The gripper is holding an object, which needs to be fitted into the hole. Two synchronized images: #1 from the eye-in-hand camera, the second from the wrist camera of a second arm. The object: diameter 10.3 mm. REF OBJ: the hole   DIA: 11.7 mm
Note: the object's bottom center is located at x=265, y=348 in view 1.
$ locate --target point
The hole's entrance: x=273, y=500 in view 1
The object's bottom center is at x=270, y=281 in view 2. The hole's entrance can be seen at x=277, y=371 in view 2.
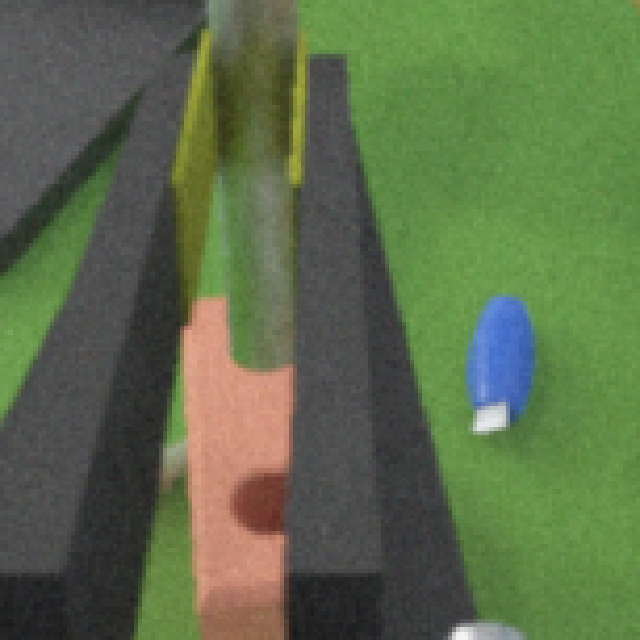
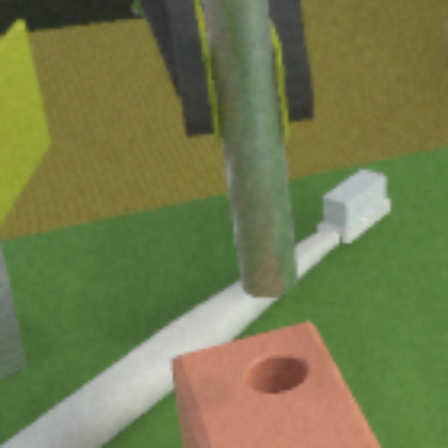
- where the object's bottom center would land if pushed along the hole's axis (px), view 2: x=280, y=388
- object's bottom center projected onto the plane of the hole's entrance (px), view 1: x=274, y=471
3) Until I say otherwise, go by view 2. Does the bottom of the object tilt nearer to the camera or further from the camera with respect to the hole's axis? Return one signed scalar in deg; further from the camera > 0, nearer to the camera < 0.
1
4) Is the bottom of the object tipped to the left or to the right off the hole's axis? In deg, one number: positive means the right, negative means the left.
1
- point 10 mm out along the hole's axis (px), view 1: x=269, y=450
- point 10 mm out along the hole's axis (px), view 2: x=272, y=329
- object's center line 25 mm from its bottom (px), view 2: x=255, y=161
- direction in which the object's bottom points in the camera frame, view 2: [0.02, 0.90, 0.44]
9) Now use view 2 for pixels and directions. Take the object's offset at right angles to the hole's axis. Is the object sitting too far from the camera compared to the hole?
No
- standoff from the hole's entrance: 24.2 mm
